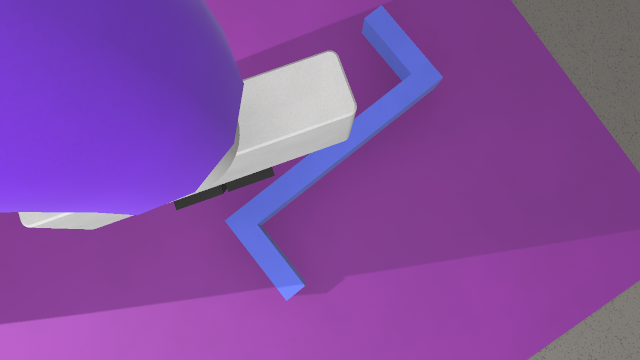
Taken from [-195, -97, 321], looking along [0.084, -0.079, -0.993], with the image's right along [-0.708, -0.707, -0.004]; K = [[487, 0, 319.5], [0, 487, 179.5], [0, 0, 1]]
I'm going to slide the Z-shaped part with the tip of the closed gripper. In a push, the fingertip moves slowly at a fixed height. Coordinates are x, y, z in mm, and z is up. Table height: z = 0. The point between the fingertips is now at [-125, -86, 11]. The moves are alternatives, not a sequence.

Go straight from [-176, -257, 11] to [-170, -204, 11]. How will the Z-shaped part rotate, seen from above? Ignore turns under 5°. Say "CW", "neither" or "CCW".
neither

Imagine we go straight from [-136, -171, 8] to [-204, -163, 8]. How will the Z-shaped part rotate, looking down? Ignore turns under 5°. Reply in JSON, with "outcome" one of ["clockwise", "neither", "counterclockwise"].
{"outcome": "clockwise"}

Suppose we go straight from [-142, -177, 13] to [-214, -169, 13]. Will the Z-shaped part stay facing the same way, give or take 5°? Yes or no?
No

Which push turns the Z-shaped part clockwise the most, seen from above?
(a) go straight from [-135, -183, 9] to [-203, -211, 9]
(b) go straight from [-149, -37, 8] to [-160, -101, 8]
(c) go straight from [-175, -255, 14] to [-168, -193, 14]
(a)
